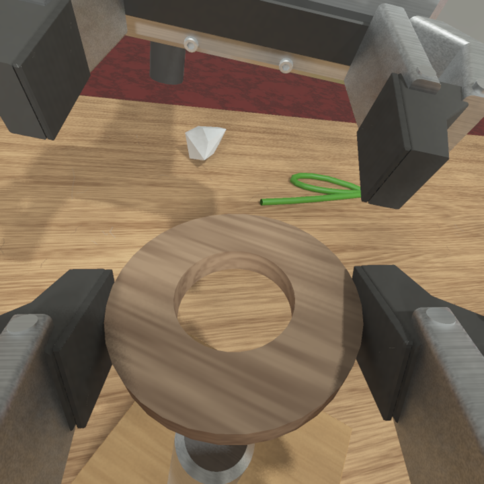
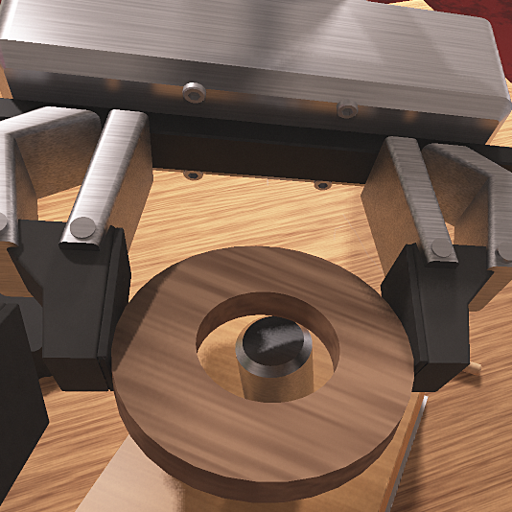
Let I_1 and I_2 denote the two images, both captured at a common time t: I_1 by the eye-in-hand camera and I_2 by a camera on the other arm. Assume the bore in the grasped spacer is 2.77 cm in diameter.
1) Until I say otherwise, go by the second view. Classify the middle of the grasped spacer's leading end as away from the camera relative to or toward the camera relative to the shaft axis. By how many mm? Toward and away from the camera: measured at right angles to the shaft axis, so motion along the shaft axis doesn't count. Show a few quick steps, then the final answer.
The second view: lower end at (265, 365), shaft at (273, 340)
The first view: lower end at (234, 312), shaft at (216, 433)
Let g be the gap along the axis, d the offset away from the second view's camera, and s the offset to the right in the second view
s ≈ -2.4 mm
In the second view it looks -4.8 mm out along the axis: 0.6 g + 0.8 d + 0.01 s = -4.8
In the first view it looks 25.2 mm out along the axis: 0.35 g - 0.85 d - 0.39 s = 25.2
Solving: g = 19.4 mm, d = -20.5 mm
So: Toward, 20.5 mm
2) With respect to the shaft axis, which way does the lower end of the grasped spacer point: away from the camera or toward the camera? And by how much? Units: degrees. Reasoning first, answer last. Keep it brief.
Lower end at (265, 365)
10 mm back along its center line: (271, 332)
If it were straight, that would be at (261, 335)
The difference has a component of 2.5 px away from the camera
At about 4.24 px/mm, that's 2.5 / 4.24 = 0.6 mm
Its back end leans asin(0.6 / 10) = 3° that way, so its lower end points toward the camera
So: Toward, 3°
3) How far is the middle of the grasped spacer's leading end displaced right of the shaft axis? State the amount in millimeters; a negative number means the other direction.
-2.4
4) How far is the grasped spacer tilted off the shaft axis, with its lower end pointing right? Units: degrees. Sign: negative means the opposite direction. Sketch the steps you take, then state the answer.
Lower end at (265, 365)
10 mm back along its center line: (271, 332)
If it were straight, that would be at (261, 335)
The difference has a component of 9.9 px right
At about 5.34 px/mm, that's 9.9 / 5.34 = 1.9 mm
Its back end leans asin(1.9 / 10) = 11° that way, so its lower end points left
So: -11
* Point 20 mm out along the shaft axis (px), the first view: (231, 395)
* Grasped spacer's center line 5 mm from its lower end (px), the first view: (234, 300)
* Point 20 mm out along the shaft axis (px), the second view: (267, 286)
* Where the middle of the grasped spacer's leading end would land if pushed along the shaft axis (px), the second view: (272, 415)
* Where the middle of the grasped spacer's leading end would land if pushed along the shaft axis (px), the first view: (222, 354)
